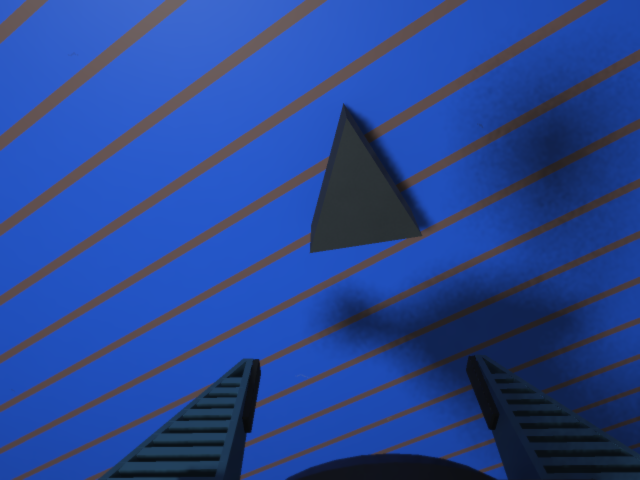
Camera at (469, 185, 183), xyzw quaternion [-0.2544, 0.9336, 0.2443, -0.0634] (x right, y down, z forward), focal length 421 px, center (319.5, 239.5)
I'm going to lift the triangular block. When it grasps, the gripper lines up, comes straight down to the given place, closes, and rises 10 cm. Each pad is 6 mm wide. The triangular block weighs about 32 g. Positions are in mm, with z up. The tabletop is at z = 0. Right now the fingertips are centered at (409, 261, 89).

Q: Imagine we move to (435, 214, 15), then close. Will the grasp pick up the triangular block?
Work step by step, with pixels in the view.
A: Open fingertips: (278, 127) and (438, 123)
Their height above the table: 15 mm
Way in: clear.
The fingers overlap it by 12 mm from their tips.
Width at the pads: 7 mm
Once gripped, the pads press on it about 25° from head-on.
Weight: about 32 g
Center of mass: (357, 193), 30 mm horizontally from the middle of where it's gripped
The pads can hold that.
Answer: Yes.

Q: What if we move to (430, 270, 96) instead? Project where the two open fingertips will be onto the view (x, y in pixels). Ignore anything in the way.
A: (180, 376) and (398, 373)

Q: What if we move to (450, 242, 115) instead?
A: (107, 330) and (408, 325)

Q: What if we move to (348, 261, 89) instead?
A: (419, 431) and (606, 429)

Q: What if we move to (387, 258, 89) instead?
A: (325, 385) and (525, 382)
